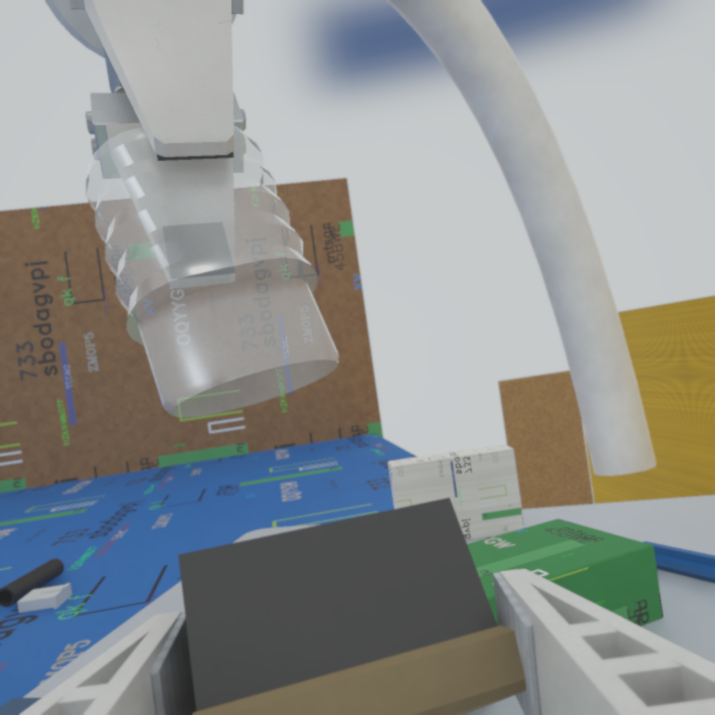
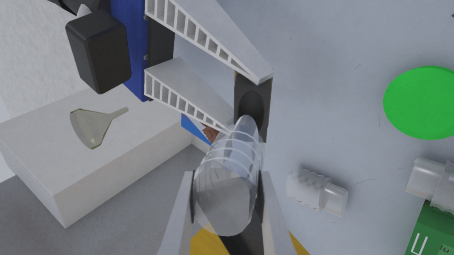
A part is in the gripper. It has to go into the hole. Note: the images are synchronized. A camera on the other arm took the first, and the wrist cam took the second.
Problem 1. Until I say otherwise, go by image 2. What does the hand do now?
Swing the part's back end 8° right and 9° to the far side, pivoting on its tip. Move the part 1.7 mm right and 3.2 mm to the far side. Then slide it straight in.
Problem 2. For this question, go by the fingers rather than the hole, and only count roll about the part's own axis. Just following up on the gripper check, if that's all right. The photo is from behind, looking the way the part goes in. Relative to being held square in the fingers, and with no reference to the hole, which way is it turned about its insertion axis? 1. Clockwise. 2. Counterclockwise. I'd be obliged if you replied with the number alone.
1
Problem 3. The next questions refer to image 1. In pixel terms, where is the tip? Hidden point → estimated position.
(258, 388)
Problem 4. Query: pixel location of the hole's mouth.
(314, 549)
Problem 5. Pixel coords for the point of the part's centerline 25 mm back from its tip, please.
(214, 273)
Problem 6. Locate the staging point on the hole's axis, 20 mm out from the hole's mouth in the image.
(287, 435)
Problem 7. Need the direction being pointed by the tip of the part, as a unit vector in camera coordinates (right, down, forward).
[0.39, 0.85, -0.36]
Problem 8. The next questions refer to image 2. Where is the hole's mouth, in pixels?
(251, 116)
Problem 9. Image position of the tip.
(245, 141)
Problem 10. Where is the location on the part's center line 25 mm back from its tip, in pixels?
(235, 166)
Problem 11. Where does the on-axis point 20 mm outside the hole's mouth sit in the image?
(249, 136)
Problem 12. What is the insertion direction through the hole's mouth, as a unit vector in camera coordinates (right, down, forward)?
[0.10, -0.57, 0.81]
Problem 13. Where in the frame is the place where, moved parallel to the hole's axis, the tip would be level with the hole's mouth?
(248, 111)
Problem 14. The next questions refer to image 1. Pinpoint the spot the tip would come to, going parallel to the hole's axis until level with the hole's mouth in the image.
(294, 550)
